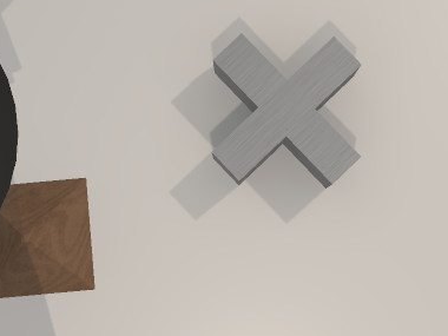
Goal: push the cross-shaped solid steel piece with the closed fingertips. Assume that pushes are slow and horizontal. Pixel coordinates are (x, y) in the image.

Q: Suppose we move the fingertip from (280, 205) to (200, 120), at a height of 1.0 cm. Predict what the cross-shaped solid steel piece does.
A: It slides, and turns clockwise by about 55° (seen from above).
